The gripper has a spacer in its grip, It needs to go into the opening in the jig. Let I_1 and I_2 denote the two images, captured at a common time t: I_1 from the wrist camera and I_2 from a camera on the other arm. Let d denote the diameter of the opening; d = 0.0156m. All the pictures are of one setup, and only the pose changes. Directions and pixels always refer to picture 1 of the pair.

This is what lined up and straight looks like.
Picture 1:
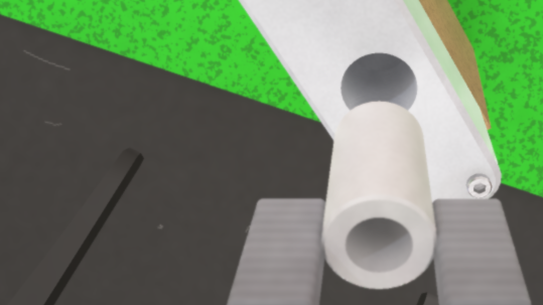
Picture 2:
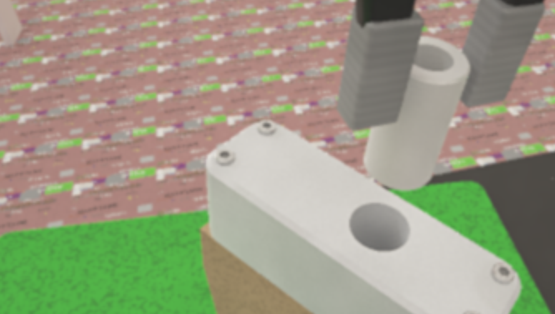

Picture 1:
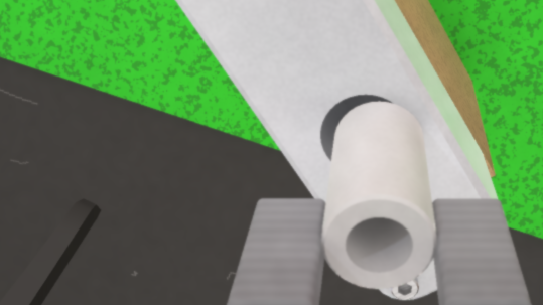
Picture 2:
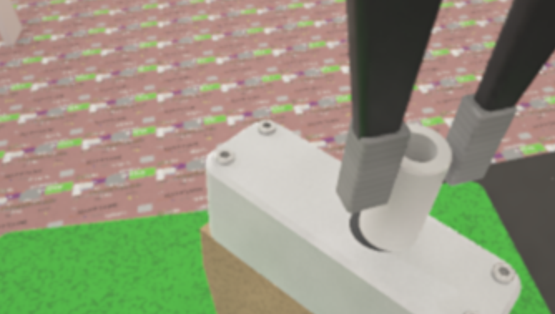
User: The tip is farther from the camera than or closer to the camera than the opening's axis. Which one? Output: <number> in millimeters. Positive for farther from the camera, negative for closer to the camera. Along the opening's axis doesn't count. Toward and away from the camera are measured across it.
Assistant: 1

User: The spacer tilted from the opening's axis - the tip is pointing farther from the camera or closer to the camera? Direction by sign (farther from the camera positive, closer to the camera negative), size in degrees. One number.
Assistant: -2.3
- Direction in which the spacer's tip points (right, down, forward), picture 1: [0.00, -0.39, 0.92]

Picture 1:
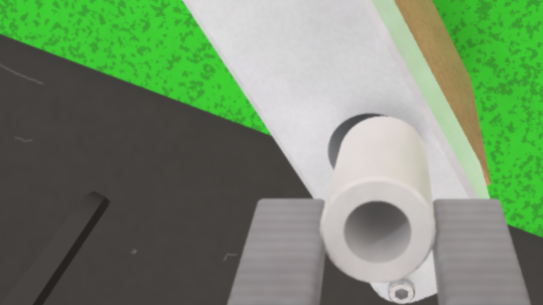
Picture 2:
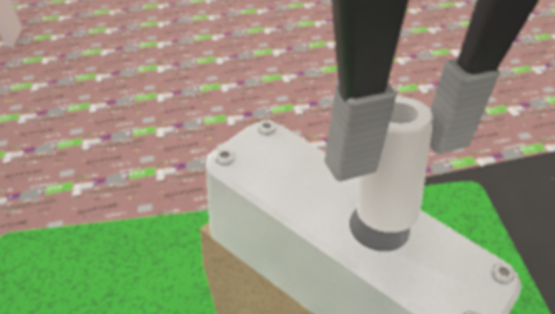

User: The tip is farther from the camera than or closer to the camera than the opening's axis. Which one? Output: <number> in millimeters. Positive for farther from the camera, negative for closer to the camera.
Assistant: -1

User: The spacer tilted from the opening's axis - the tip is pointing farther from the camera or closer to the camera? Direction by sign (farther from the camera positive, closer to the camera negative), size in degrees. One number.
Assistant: 10.5
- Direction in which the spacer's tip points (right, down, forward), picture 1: [0.03, -0.22, 0.98]

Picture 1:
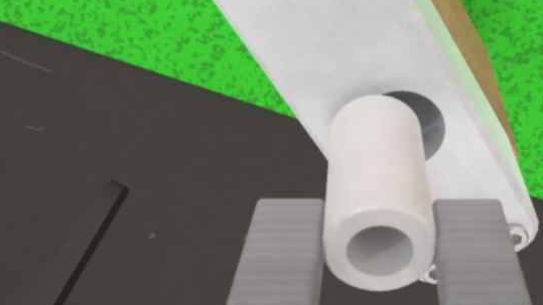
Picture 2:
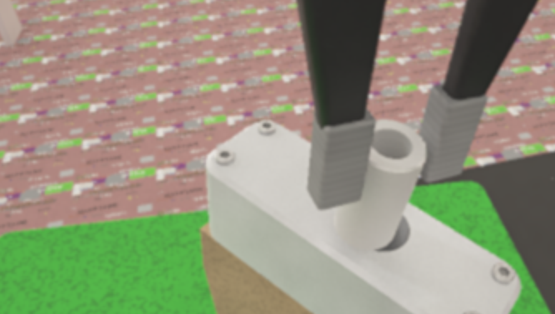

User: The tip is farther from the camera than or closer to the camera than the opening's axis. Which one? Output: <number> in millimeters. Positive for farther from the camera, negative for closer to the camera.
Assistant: -1

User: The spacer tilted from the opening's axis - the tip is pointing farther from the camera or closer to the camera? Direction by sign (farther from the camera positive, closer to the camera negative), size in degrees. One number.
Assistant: -2.8
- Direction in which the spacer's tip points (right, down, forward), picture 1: [-0.02, -0.47, 0.88]
